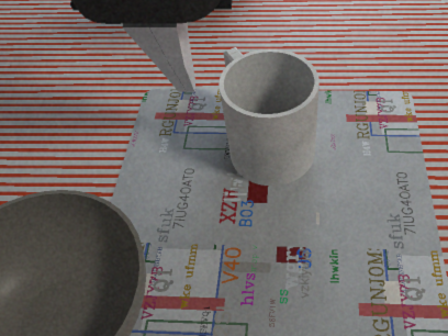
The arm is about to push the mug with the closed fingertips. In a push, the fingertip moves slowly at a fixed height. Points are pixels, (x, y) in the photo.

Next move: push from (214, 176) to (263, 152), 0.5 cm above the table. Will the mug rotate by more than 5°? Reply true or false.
true
